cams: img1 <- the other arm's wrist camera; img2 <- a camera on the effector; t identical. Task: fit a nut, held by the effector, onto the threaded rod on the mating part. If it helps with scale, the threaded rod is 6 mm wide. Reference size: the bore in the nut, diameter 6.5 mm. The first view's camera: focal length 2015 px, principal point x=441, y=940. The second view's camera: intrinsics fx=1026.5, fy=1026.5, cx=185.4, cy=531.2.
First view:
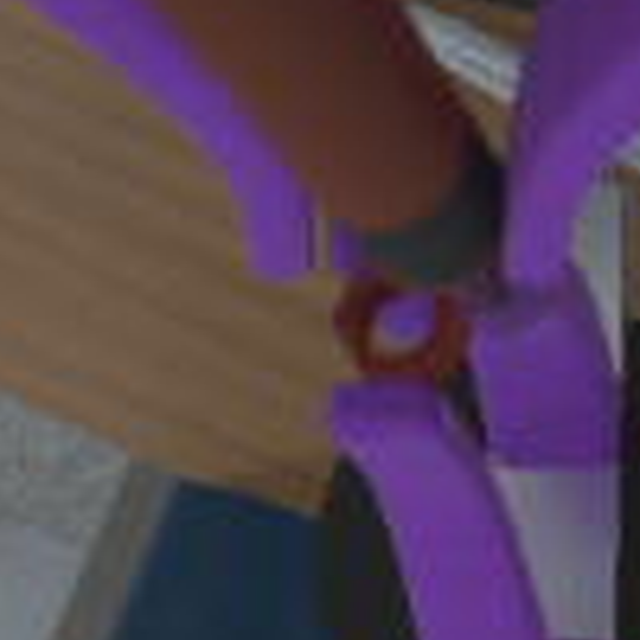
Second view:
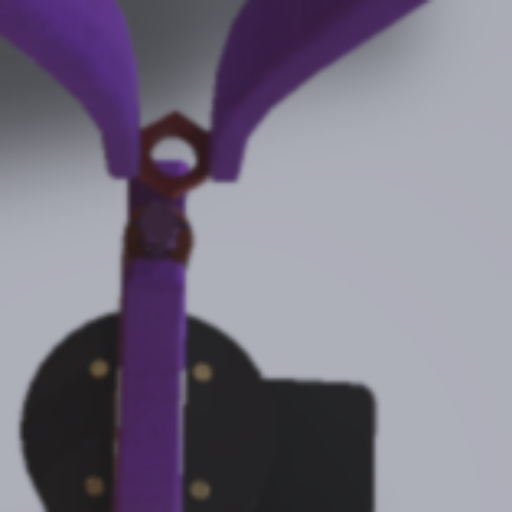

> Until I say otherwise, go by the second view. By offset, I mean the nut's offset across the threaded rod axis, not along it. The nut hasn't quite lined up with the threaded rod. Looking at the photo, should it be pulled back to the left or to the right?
It should be pulled back to the left.
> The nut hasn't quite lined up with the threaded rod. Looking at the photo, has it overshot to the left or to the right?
It has overshot to the right.
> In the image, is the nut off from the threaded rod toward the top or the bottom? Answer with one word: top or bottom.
top
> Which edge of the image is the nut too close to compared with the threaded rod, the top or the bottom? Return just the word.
top
